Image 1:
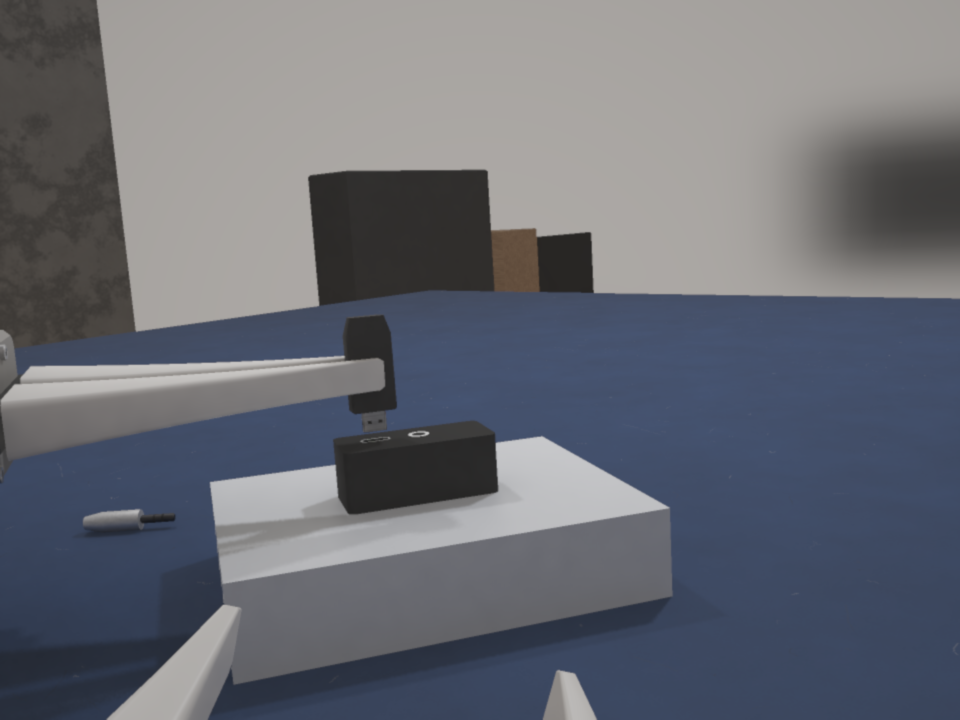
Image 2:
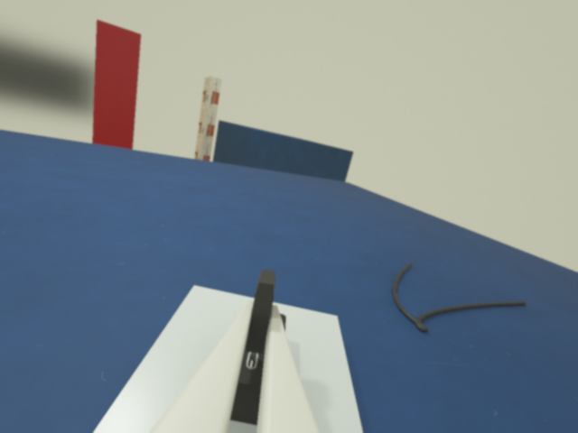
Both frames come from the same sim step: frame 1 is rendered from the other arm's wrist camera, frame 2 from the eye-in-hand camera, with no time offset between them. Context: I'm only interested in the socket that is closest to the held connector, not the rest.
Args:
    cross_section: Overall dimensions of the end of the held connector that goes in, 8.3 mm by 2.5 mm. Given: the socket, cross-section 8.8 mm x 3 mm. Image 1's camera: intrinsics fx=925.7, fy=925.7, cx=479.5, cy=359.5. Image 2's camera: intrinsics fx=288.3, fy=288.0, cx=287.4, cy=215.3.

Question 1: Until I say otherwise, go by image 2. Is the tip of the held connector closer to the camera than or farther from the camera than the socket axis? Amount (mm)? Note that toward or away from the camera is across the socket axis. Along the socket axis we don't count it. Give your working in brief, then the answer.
Image 2: lower end at (253, 354), socket at (252, 359)
Image 1: lower end at (375, 430), socket at (375, 439)
Let g be the gap along the axis, d the offset away from image 2's camera, and s the offset to the right in image 2
s ≈ 0.0 mm
In image 2 it looks 2.3 mm out along the axis: 0.73 g + 0.68 d = 2.3
In image 1 it looks 0.1 mm across the axis (right is positive): 0.99 d + 0.16 s = 0.1
Solving: g = 3.1 mm, d = 0.1 mm
Answer: 0.1 mm farther

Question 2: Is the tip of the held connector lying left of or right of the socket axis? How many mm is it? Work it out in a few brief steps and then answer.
Lower end at (253, 354), socket at (252, 359)
Gap along the axis ≈ 3.1 mm
Pushed straight in, it lands at (252, 359)
Its miss has a component of 0.0 px right
Scale that way ≈ 2.25 px/mm
Offset = 0.0 / 2.25 = 0.0 mm
Answer: 0.0 mm

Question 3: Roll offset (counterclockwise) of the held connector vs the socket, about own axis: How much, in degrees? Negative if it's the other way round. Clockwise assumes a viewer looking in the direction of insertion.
2

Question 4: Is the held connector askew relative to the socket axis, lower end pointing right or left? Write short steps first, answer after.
Lower end at (253, 354)
30 mm back along its center line: (264, 295)
If it were straight, that would be at (267, 295)
The difference has a component of 2.8 px left
At about 2.41 px/mm, that's 2.8 / 2.41 = 1.2 mm
Its upper end leans asin(1.2 / 30) = 2° that way, so its lower end points right
Answer: right
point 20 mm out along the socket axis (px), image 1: (370, 381)
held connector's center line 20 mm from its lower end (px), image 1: (369, 372)
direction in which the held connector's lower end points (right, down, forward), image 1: [0.07, 0.99, 0.12]
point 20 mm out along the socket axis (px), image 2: (260, 322)
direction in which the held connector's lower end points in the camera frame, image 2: [-0.18, 0.95, 0.27]
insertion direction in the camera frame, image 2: [-0.22, 0.94, 0.27]
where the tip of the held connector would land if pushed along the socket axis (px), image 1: (375, 439)

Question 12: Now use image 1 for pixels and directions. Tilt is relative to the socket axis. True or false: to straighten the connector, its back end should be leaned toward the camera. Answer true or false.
true

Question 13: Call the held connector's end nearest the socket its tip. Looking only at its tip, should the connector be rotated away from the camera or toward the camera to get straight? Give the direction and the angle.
Away from the camera, 2°
